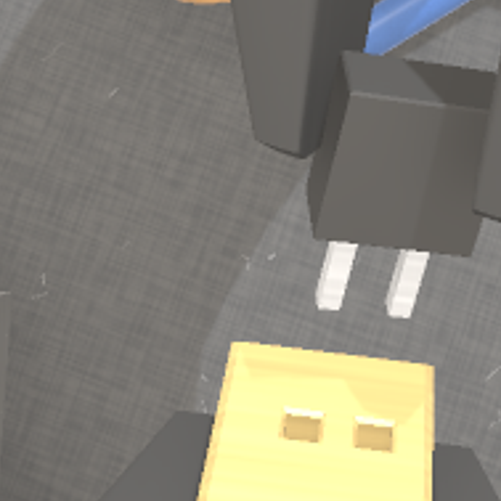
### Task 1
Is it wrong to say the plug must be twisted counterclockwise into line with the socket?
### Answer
Yes

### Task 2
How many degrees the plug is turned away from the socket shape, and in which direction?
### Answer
11° counterclockwise

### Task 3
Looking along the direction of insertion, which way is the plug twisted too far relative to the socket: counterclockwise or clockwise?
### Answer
counterclockwise

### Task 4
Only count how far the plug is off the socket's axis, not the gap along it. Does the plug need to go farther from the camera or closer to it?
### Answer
Closer to the camera, by 6 mm.

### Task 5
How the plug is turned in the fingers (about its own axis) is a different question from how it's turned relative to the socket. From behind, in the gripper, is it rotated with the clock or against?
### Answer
against

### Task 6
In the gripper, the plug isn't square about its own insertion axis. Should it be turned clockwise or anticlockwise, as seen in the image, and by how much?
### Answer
clockwise, 30°

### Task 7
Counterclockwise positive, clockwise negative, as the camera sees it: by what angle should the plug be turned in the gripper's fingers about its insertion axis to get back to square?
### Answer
-30°

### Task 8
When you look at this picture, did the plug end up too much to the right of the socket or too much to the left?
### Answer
right

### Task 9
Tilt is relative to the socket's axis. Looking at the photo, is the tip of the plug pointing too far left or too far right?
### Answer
It's pointing too far left.
